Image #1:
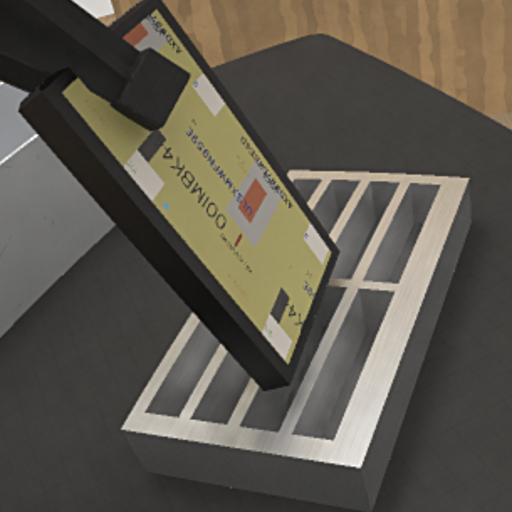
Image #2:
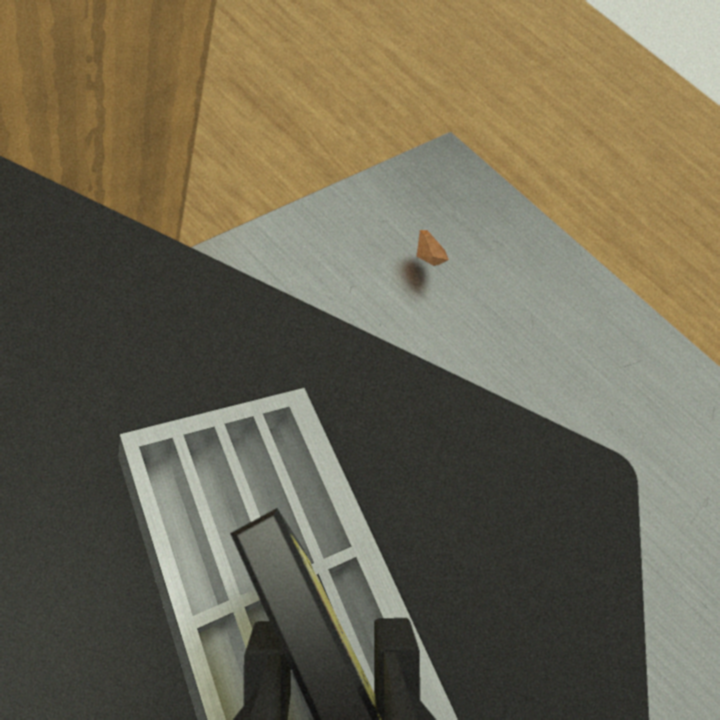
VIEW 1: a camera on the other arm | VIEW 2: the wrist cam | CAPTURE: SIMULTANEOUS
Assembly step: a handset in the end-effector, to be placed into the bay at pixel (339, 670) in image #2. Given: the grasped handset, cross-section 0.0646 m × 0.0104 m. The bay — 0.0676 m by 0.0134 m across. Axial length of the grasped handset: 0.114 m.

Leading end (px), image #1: (306, 318)
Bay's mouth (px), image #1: (296, 351)
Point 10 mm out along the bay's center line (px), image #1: (290, 328)
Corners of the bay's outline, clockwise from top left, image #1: (312, 284), (347, 287), (278, 432), (239, 426)
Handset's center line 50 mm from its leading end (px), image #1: (219, 206)
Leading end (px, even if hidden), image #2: (330, 636)
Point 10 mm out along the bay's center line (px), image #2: (348, 667)
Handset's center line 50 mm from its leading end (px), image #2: (330, 649)
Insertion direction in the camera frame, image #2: [-0.35, 0.53, 0.77]
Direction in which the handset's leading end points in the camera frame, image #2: [-0.04, 0.38, 0.92]
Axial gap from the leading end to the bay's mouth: 4 mm
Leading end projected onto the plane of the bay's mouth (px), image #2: (327, 638)
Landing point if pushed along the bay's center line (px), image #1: (308, 327)
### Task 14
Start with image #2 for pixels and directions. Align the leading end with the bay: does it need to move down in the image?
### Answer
Yes
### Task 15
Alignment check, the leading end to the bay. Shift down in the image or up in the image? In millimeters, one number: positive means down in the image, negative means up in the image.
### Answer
+11
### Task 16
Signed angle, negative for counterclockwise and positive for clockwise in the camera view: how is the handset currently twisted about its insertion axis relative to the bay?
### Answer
-4°
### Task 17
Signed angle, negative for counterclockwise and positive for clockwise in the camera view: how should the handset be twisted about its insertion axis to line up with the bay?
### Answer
4°
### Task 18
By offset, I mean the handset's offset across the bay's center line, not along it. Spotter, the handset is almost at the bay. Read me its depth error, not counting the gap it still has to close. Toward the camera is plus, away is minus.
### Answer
+1 mm
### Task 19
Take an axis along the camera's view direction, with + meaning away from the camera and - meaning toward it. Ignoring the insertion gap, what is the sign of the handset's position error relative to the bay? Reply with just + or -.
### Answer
-
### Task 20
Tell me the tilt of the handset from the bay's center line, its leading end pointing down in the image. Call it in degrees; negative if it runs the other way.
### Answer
-5
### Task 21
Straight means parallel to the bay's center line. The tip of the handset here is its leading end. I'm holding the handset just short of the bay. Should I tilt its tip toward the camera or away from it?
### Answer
Toward the camera.
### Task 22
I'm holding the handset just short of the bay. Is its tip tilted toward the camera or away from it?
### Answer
Away from the camera.
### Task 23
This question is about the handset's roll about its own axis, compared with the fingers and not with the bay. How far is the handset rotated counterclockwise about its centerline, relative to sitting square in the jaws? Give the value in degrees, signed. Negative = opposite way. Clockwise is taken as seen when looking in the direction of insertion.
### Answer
+28
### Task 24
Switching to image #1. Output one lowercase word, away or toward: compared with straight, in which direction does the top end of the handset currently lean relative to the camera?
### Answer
away
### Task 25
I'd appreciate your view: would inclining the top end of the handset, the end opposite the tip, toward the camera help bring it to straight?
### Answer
Yes
